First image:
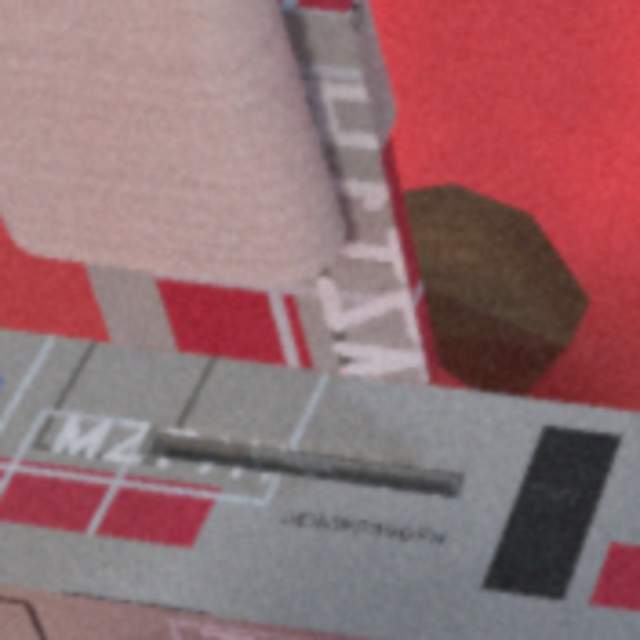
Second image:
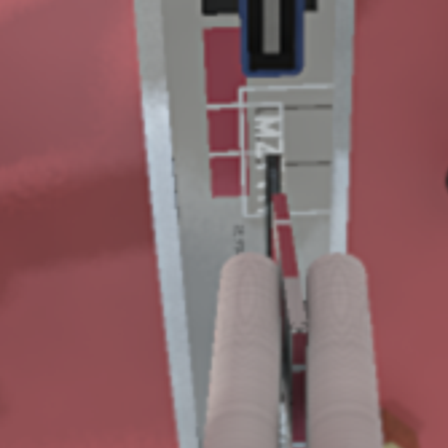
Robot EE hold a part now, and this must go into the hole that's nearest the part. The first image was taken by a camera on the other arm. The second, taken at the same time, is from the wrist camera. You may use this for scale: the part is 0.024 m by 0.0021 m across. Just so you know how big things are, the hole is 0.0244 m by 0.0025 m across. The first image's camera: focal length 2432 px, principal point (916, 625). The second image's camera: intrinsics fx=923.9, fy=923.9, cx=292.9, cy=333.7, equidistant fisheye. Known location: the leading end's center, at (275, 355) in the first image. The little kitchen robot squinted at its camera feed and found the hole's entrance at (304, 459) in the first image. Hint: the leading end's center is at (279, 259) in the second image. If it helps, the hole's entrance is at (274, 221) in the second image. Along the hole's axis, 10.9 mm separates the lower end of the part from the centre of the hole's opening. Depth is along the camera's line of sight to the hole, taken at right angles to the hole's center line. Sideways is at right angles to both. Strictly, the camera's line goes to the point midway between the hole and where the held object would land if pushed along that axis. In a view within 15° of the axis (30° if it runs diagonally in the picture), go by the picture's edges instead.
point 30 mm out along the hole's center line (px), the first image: (216, 148)
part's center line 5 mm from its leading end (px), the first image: (260, 304)
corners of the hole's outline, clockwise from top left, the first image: (157, 426), (464, 468), (454, 492), (145, 449)
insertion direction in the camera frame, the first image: [0.00, 0.63, 0.77]
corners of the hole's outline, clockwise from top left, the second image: (265, 156), (281, 156), (282, 280), (268, 281)
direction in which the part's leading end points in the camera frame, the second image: [-0.09, -0.64, 0.77]
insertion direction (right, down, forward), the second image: [-0.09, -0.64, 0.77]
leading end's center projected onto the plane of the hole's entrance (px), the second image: (274, 221)
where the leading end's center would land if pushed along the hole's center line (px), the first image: (304, 458)
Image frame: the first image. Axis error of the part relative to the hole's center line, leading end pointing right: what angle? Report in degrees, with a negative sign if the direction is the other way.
0.0
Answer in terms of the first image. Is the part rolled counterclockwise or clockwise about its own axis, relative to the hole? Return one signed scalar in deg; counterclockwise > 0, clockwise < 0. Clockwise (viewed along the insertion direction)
0.0
